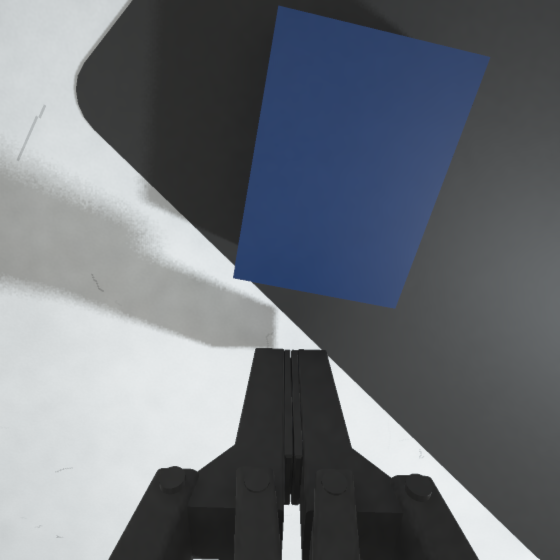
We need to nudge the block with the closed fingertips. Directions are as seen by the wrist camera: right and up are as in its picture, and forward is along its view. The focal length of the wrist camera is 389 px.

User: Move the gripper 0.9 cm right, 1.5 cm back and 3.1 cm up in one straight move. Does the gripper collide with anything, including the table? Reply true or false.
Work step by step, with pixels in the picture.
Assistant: Path of the gripper's tip: (289, 370) to (326, 263)
Height above the table: 1.2 cm to 1.2 cm
After 2.2 cm, a finger hits the block at (361, 301).
Answer: true

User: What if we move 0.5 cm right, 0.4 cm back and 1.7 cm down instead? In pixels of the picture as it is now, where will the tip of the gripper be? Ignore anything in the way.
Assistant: (306, 431)

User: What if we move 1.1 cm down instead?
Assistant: (288, 407)
